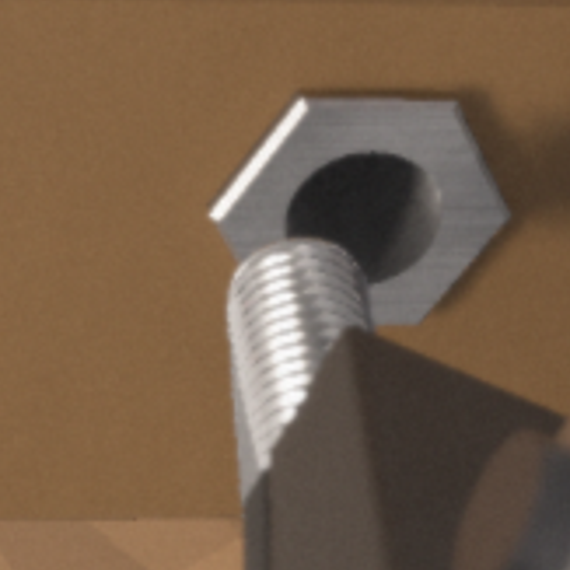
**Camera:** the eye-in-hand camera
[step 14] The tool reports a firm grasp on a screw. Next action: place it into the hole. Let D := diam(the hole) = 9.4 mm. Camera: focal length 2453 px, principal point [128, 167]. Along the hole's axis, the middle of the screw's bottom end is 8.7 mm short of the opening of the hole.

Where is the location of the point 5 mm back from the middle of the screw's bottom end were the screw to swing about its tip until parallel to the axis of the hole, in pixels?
[313, 346]
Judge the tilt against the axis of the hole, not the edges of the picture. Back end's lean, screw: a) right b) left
b
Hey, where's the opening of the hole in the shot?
[363, 219]
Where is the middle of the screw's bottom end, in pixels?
[297, 294]
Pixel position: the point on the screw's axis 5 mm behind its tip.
[304, 346]
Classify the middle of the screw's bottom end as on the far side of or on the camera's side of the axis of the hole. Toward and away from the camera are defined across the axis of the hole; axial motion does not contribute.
Camera's side
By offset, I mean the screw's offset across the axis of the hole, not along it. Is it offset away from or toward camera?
Toward
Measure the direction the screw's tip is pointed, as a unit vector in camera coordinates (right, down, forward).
[-0.01, -0.51, 0.86]
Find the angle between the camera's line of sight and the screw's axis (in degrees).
34°
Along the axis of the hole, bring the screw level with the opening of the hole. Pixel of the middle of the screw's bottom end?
[272, 211]
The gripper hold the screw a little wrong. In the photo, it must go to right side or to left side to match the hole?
Right side
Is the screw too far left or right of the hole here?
left
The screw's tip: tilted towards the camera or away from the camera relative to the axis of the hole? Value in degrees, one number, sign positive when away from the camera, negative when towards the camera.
+2
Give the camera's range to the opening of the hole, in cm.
14.5 cm
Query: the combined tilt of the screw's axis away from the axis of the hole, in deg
6°
